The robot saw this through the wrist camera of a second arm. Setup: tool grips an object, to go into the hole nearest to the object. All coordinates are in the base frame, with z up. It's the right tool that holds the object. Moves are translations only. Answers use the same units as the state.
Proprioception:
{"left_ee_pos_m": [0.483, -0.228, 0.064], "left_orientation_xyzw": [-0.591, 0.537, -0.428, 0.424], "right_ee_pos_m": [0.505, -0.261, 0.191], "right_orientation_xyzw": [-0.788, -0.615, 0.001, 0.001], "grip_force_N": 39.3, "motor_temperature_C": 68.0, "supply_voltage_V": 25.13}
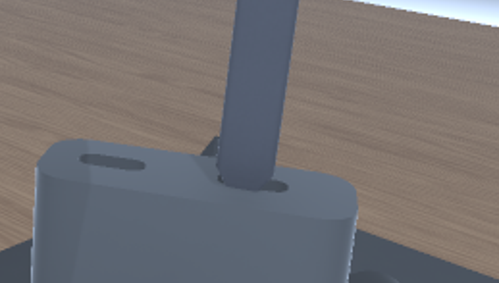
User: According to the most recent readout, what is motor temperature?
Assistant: 68.0 C
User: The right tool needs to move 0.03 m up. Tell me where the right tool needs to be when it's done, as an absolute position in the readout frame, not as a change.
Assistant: [0.505, -0.261, 0.221]
